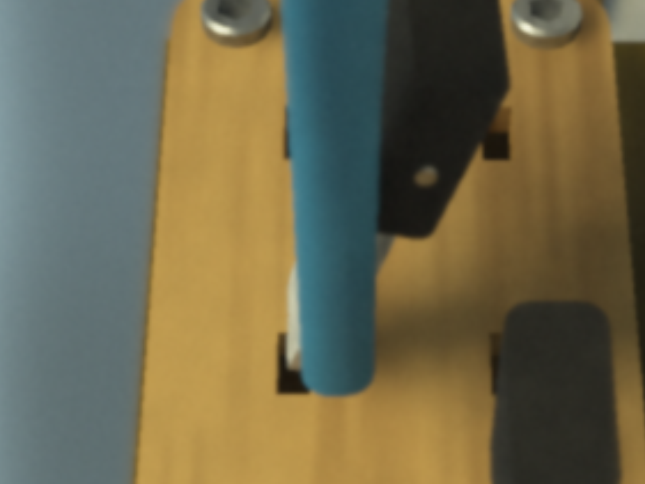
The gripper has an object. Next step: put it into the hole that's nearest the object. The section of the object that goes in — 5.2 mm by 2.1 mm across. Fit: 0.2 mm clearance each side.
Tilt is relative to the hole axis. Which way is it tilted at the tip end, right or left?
left
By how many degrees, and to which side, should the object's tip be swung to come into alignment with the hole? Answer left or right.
18 degrees, right
